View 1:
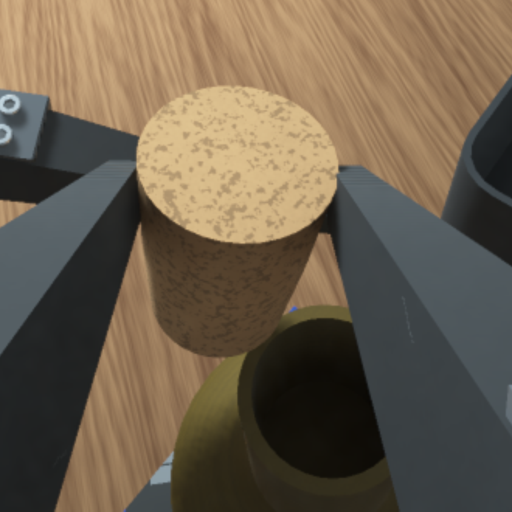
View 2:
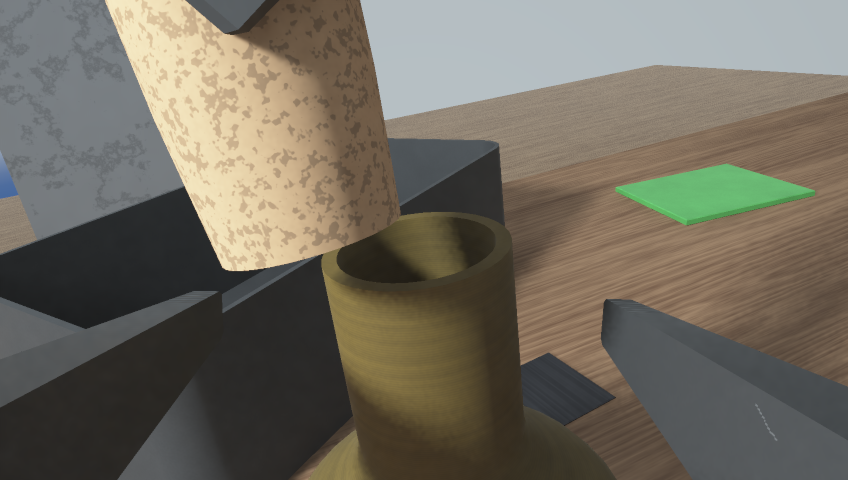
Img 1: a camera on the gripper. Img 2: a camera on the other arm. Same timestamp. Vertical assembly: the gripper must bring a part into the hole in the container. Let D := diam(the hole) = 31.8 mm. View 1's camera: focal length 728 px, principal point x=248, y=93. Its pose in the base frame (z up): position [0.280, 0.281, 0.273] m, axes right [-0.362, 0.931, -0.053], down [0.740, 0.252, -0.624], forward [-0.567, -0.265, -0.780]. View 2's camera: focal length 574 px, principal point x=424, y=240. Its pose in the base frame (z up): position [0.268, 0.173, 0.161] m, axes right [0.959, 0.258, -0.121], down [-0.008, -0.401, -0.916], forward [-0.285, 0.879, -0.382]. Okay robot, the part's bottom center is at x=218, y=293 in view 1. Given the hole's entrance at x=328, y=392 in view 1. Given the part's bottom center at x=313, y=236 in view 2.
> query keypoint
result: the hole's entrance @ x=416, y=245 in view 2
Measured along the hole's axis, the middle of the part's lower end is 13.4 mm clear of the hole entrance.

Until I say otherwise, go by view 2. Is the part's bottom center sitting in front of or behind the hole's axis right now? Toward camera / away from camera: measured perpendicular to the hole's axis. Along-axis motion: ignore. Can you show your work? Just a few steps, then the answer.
View 2: bottom at x=313, y=236, hole at x=416, y=245
View 1: bottom at x=218, y=293, hole at x=328, y=392
Let g be the gap along the axis, d the offset away from view 2's camera, and s the offset to the right in view 2
s ≈ -17.1 mm
In view 2 it looks 3.5 mm out along the axis: 0.92 g + 0.39 d + 0.03 s = 3.5
In view 1 it looks -24.6 mm across the axis (right is positive): 0.98 d + 0.22 s = -24.6
Solving: g = 13.4 mm, d = -21.3 mm
Answer: In front

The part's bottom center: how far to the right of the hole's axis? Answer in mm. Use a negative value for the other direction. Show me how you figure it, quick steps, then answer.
Bottom at x=313, y=236, hole at x=416, y=245
Gap along the axis ≈ 13.4 mm
Pushed straight in, it lands at x=329, y=313
Its miss has a component of 95.6 px to the left
Scale that way ≈ 5.59 px/mm
Offset = 95.6 / 5.59 = 17.1 mm
Answer: -17.1

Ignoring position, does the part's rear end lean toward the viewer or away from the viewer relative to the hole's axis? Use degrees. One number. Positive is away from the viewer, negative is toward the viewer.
+9

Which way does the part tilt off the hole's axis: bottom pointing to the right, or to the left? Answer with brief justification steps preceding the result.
Bottom at x=313, y=236
20 mm back along its center line: x=272, y=106
If it were straight, that would be at x=285, y=104
The difference has a component of 15.3 px to the left
At about 7.17 px/mm, that's 15.3 / 7.17 = 2.1 mm
Its rear end leans asin(2.1 / 20) = 6° that way, so its bottom points to the right
Answer: Right
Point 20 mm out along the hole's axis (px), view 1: x=331, y=360
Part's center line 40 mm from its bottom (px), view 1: x=236, y=171
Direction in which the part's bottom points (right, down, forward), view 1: [-0.11, 0.71, 0.70]
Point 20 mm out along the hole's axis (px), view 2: x=402, y=147
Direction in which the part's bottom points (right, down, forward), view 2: [0.25, 0.94, 0.23]
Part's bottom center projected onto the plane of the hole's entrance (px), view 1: x=223, y=318

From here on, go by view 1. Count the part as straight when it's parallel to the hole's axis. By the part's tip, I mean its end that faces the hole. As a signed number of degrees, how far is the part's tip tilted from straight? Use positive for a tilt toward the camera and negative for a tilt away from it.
+6°

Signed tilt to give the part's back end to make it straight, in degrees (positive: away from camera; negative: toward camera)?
-6°

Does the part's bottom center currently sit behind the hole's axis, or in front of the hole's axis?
Behind

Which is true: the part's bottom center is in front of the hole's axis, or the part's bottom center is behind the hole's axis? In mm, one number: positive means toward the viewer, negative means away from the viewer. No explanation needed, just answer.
-17.4
